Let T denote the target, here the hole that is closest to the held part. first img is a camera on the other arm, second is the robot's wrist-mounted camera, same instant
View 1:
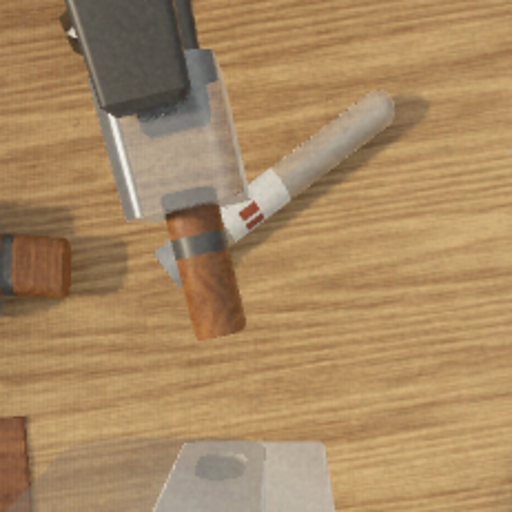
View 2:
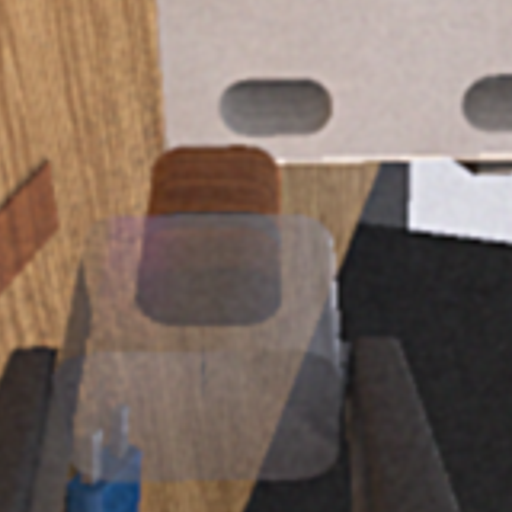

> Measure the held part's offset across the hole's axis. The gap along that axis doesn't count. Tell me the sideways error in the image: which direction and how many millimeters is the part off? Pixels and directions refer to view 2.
Left, 8 mm
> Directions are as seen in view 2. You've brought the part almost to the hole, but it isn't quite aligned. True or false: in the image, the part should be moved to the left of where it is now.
False
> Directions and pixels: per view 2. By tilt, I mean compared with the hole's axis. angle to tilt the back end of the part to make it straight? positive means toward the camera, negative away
+12°
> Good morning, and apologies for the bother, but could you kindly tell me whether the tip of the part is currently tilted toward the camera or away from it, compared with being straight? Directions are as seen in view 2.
Toward
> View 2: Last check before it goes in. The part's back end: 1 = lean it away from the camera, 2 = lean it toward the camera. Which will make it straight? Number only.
2
